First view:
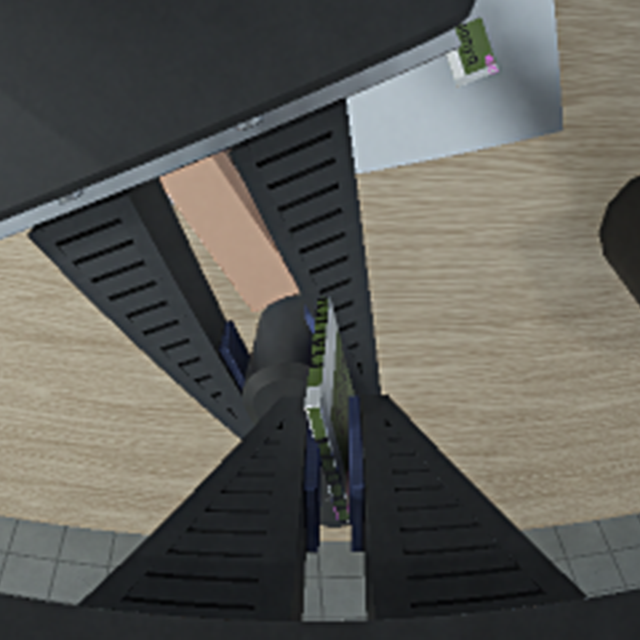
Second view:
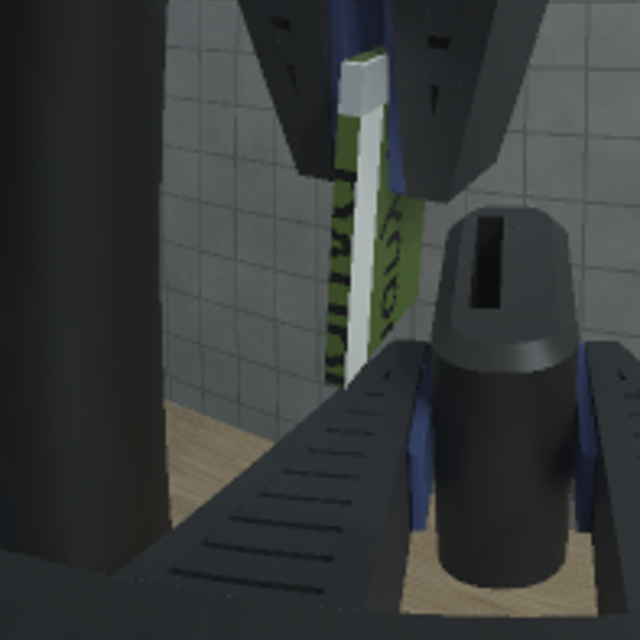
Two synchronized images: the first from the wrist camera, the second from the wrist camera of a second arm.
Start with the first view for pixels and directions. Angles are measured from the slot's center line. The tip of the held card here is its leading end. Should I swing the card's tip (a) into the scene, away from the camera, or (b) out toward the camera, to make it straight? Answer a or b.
a
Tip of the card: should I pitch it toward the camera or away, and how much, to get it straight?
Away, 7°
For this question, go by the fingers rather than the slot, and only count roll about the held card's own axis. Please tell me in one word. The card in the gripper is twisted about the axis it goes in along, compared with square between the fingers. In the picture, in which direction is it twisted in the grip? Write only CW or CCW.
CCW
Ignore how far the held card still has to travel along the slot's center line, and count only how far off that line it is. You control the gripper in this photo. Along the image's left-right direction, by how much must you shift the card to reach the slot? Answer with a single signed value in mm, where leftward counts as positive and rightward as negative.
+1.6 mm
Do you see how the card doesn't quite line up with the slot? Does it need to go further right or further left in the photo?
It needs to go further left.
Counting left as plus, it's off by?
-1.6 mm
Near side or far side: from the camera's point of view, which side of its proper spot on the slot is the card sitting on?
Near side
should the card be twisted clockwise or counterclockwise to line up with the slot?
counterclockwise
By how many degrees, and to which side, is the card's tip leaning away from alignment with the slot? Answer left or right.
2 degrees, right
